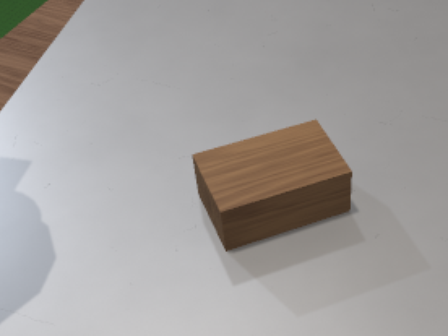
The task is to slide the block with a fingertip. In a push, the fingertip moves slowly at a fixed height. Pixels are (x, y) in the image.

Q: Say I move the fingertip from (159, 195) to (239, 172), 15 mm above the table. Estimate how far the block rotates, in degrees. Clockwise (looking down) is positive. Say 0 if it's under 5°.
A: 25
